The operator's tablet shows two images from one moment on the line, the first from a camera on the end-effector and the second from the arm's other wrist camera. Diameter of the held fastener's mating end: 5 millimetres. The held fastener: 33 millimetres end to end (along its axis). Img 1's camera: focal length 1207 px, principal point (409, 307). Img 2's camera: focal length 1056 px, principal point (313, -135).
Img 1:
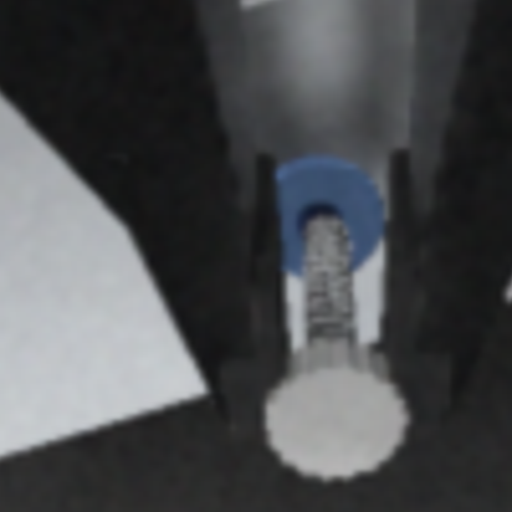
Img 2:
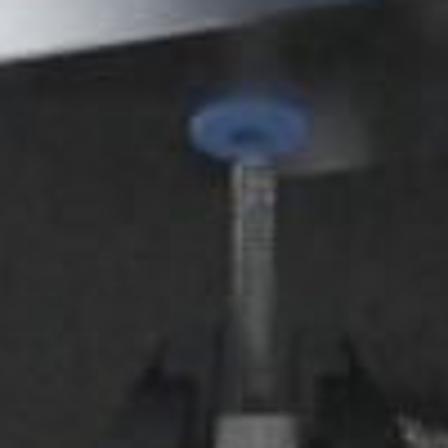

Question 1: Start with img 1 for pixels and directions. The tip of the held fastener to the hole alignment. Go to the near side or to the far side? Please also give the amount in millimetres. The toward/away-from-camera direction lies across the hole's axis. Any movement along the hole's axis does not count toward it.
0 mm
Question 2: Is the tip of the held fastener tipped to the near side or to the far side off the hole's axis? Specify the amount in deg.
5 deg to the near side
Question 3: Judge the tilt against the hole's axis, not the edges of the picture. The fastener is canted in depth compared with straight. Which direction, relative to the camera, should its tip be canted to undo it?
Away from the camera
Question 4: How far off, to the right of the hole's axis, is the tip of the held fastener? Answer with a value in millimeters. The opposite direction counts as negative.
1
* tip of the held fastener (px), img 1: (326, 236)
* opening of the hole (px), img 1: (319, 223)
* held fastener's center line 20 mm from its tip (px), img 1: (331, 338)
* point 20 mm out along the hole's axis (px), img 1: (322, 306)
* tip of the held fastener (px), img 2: (254, 165)
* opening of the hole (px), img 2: (249, 137)
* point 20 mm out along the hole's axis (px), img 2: (247, 298)
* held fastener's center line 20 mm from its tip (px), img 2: (253, 336)
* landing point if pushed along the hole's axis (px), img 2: (254, 137)
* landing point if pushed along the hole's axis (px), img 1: (325, 221)
